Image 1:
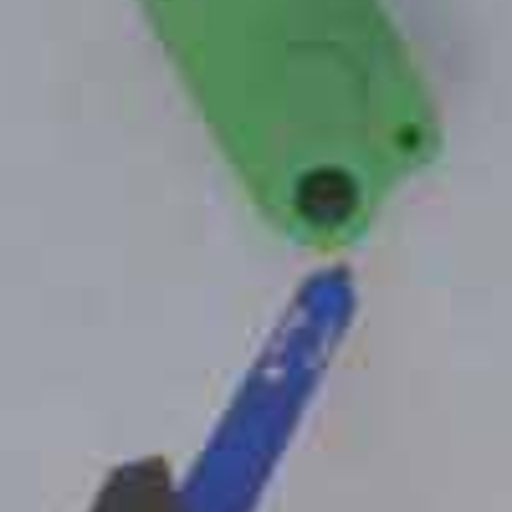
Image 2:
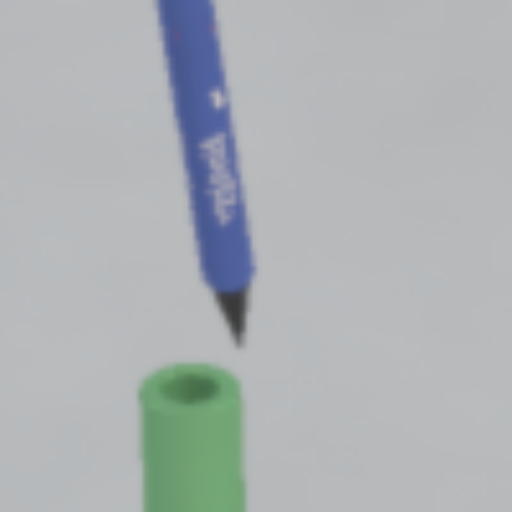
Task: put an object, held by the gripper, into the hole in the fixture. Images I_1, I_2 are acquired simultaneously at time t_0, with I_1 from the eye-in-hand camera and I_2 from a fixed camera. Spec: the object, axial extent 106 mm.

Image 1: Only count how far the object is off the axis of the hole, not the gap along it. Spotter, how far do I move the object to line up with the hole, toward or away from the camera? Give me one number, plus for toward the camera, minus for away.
+7 mm
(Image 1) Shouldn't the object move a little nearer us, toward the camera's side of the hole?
Yes
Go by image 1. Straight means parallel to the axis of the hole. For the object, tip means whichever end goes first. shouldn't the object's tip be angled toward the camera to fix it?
yes
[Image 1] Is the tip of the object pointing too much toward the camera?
No
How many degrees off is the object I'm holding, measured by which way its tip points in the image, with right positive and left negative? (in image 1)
13°
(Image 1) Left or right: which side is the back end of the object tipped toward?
Left
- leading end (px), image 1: x=346, y=264
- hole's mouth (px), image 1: x=326, y=197
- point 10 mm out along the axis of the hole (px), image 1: x=330, y=223
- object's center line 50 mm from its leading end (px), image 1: x=265, y=410
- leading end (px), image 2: x=240, y=345
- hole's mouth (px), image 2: x=190, y=387
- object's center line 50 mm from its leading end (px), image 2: x=196, y=75
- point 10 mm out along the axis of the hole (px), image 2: x=187, y=326
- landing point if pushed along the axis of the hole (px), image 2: x=241, y=384
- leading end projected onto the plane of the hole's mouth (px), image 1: x=343, y=248
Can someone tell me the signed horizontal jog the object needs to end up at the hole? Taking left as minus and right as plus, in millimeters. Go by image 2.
-7 mm
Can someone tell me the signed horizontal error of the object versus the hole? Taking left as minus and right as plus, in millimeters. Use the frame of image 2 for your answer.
+7 mm
